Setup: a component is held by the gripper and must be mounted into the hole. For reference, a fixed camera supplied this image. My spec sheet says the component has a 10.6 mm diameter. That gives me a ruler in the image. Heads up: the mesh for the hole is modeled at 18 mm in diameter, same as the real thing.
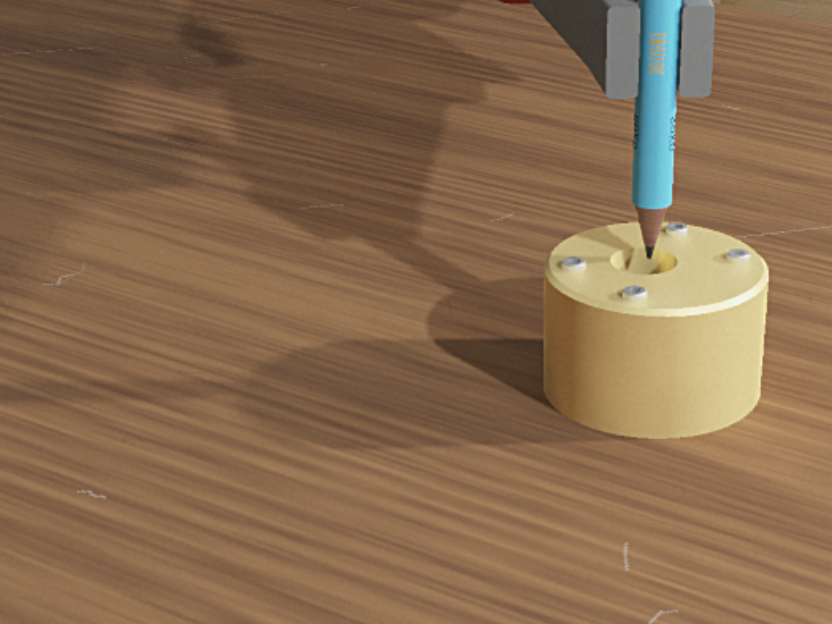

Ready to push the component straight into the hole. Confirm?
Yes. It's lined up and straight, so guide it straight in.
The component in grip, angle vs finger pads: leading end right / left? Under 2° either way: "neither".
neither
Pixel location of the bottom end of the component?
(649, 258)
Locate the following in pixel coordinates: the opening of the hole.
(644, 260)
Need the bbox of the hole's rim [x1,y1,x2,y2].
[610, 247, 677, 274]
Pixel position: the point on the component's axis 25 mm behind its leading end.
(652, 169)
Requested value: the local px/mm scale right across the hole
3.7
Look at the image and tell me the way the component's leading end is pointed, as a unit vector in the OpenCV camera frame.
[-0.03, 0.86, 0.50]
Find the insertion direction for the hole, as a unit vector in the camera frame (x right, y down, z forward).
[-0.02, 0.86, 0.50]
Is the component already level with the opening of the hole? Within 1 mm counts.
Yes
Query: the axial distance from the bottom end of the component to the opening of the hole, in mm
0.2
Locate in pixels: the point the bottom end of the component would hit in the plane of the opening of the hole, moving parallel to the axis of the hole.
(649, 258)
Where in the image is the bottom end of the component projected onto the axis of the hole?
(644, 260)
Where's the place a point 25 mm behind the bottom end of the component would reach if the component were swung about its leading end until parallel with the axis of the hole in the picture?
(652, 169)
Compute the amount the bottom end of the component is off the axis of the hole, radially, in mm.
1.9
